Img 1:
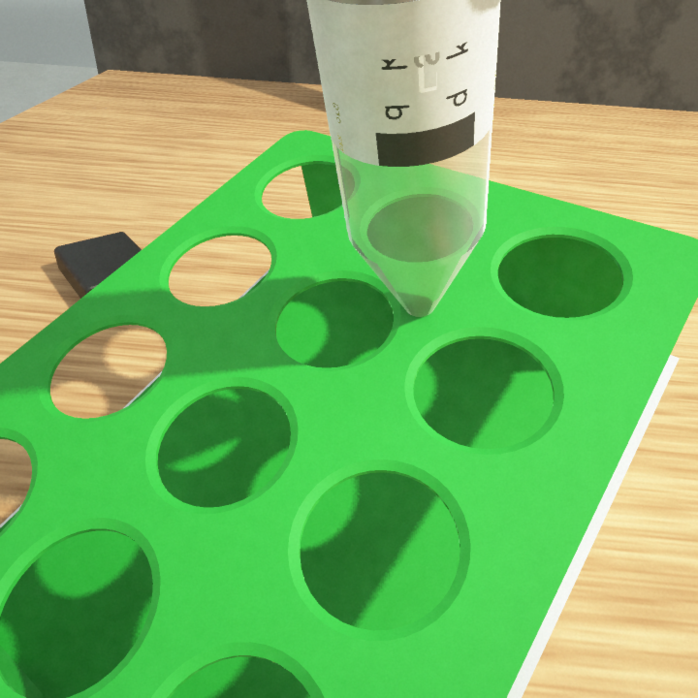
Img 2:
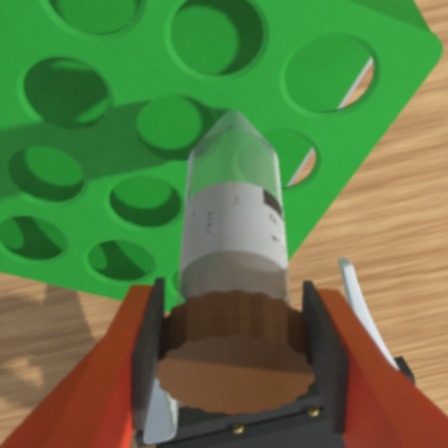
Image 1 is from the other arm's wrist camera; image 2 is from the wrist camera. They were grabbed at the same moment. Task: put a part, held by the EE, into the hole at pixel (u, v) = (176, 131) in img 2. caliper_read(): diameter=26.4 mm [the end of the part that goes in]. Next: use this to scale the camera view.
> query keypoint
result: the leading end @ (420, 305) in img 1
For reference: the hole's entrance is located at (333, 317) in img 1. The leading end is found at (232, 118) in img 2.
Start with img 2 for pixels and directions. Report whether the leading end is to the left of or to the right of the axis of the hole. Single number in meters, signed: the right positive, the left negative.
0.0184
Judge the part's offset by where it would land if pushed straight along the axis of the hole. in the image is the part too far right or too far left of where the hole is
too far right
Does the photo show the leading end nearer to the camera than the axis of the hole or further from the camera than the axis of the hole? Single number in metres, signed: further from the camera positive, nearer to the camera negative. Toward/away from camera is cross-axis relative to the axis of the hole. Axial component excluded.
-0.0068
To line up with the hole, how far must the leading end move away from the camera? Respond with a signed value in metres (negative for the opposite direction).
0.0068
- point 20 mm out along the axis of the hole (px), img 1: (318, 249)
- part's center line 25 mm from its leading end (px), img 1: (415, 216)
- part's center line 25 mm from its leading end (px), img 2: (233, 169)
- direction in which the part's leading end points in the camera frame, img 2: [0.02, -0.69, 0.73]
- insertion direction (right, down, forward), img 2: [0.02, -0.68, 0.73]
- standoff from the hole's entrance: 0.0002 m
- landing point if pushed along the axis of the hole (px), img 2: (232, 117)
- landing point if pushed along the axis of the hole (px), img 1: (420, 306)
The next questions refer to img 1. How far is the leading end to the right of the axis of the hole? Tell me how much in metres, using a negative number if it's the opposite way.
0.0196
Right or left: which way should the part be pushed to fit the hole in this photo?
It should be pushed to the left.
